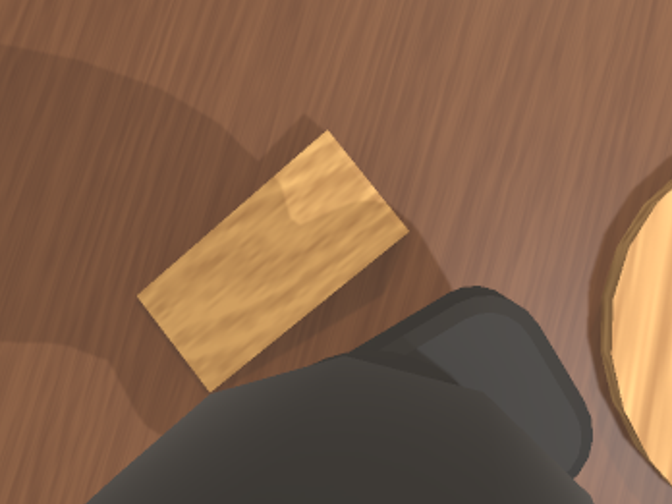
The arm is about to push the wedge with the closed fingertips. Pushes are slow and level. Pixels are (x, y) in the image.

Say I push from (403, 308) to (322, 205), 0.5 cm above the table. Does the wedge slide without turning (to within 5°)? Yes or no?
No
